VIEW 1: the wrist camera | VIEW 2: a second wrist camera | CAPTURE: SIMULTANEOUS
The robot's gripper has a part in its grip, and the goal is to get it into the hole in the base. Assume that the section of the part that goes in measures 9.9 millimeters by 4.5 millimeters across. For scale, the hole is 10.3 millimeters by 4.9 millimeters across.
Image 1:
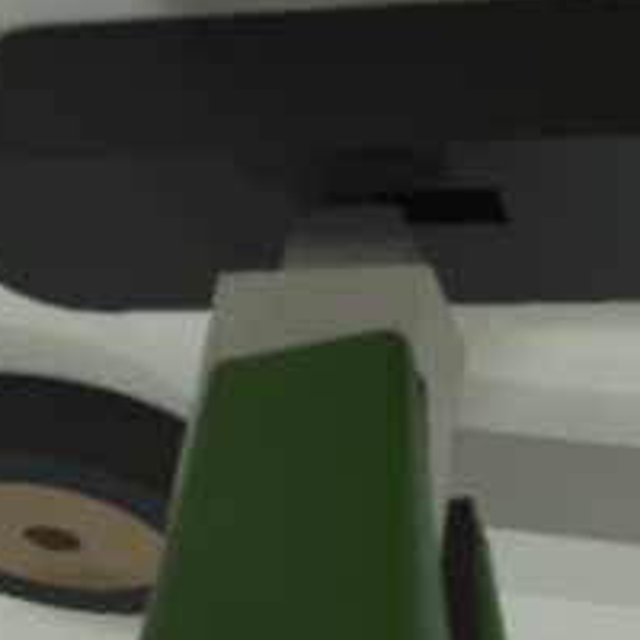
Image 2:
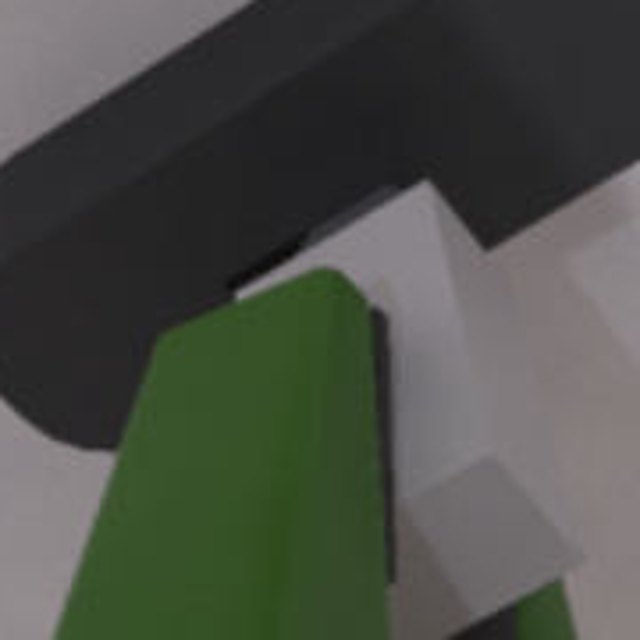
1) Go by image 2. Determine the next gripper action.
Shift the part 6.0 mm left and 3.6 mm farther from the camera. Then slide it straight in.
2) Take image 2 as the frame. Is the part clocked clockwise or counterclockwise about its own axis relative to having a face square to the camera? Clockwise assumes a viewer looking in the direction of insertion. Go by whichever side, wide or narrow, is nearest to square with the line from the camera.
Counterclockwise
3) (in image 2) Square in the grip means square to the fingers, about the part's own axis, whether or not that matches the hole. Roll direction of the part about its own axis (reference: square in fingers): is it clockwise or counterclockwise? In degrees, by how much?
1° clockwise
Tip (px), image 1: x=361, y=218
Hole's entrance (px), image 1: x=441, y=207
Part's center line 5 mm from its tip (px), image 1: x=352, y=269
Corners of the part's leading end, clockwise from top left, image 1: x=314, y=208, x=396, y=204, x=407, y=227, x=326, y=231
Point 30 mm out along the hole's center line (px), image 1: x=384, y=546
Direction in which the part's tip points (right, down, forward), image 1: [0.10, -0.85, 0.52]
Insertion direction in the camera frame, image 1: [0.12, -0.85, 0.51]
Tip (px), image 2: x=361, y=220
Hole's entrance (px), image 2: x=292, y=270
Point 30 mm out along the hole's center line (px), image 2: x=336, y=525
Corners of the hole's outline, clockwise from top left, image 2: x=221, y=283, x=329, y=216, x=364, y=257, x=257, y=322
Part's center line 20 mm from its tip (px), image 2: x=391, y=381
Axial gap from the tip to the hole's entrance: 0.2 mm
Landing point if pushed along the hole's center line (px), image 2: x=361, y=218
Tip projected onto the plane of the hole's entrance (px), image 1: x=361, y=215
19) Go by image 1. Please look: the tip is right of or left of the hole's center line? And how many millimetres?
6.2 mm left
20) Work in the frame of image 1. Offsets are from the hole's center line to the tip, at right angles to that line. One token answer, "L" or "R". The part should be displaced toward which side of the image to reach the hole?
R
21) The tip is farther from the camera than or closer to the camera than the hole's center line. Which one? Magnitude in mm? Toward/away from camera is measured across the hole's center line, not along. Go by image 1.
3.2 mm farther
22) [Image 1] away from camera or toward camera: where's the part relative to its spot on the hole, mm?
away from camera, 3.2 mm
